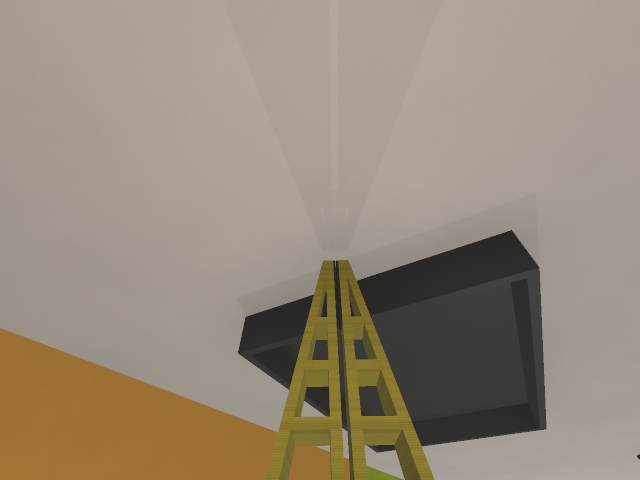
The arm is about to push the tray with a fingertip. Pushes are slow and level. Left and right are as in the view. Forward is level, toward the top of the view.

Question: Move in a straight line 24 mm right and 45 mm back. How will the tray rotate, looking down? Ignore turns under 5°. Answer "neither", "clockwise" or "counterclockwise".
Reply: neither
